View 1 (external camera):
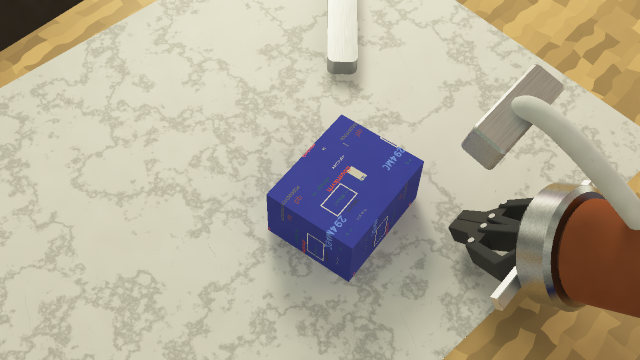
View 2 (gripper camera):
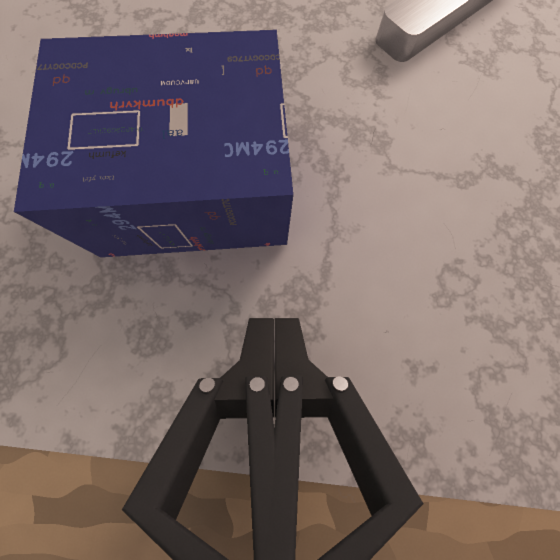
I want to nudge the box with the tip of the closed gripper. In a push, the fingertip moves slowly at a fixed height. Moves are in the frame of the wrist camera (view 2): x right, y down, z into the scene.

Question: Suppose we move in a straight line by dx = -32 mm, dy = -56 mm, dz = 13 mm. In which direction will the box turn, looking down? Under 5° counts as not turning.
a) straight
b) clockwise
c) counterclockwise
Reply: a
